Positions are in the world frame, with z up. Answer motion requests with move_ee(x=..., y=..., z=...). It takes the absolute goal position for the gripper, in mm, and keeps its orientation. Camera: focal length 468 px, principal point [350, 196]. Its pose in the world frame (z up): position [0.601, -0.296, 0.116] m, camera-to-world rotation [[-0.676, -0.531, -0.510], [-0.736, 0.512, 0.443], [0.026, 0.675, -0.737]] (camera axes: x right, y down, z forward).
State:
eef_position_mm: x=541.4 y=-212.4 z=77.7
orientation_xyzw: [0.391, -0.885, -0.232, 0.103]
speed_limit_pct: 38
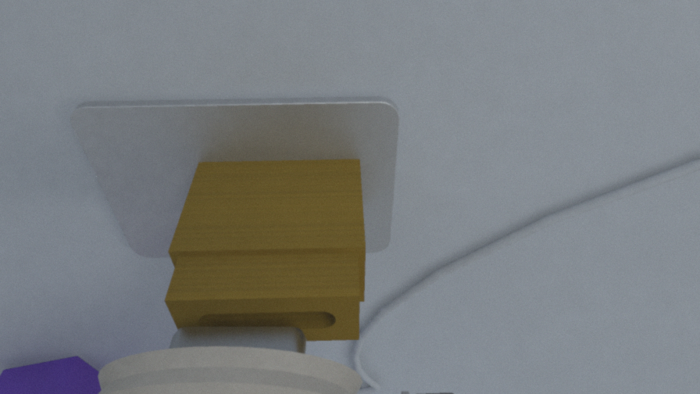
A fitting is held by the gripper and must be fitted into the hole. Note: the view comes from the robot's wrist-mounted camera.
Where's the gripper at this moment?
x=541.4 y=-212.4 z=77.7
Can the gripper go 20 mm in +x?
move_ee(x=561.4, y=-212.4, z=77.7)
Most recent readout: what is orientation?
[0.391, -0.885, -0.232, 0.103]
